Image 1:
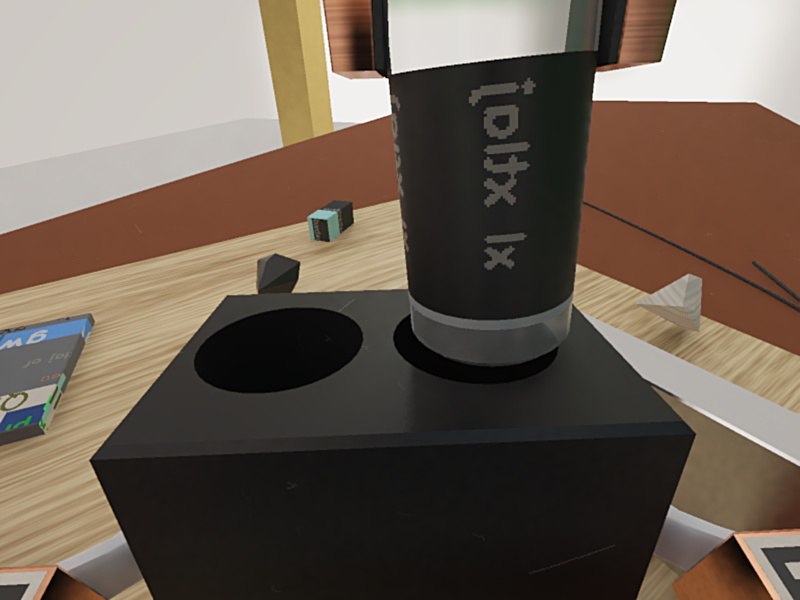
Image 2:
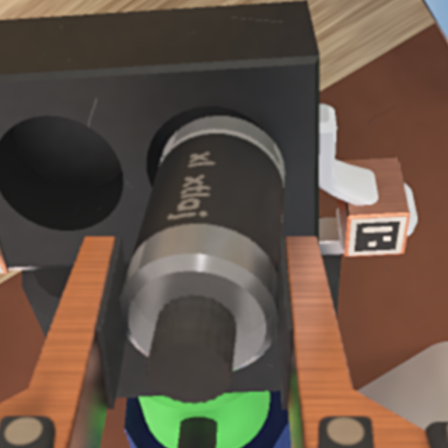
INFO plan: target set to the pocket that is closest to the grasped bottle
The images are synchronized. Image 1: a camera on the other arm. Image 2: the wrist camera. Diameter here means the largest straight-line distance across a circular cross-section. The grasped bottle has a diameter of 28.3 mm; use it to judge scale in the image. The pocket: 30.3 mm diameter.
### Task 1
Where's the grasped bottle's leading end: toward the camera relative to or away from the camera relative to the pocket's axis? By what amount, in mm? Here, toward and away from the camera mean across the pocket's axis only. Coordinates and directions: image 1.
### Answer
away, 1 mm

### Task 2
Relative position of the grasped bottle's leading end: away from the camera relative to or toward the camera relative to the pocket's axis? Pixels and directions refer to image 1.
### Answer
away

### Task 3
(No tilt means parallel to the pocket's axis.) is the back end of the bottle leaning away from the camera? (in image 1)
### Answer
no

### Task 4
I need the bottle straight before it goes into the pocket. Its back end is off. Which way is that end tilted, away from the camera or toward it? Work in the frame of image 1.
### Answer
Toward the camera.

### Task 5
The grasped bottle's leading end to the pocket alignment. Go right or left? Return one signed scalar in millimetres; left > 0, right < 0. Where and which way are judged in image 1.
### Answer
+3

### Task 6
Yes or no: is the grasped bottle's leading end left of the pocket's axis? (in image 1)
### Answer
no
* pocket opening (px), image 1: x=473, y=335
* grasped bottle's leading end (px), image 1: x=487, y=327
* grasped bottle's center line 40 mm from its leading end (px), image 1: x=487, y=89
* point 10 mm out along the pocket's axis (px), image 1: x=476, y=286
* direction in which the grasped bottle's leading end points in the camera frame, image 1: [0.10, 0.89, 0.45]
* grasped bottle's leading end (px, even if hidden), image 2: x=223, y=169
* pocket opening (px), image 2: x=211, y=168
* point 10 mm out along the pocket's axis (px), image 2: x=210, y=189
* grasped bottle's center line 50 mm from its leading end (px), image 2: x=199, y=310
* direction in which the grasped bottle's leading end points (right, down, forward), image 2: [0.07, -0.65, 0.76]
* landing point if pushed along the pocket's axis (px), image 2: x=223, y=166
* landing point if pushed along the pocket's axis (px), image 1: x=487, y=334

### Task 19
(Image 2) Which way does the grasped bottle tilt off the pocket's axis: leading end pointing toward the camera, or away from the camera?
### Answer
toward

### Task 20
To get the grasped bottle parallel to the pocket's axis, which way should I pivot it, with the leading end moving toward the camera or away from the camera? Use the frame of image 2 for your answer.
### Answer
away
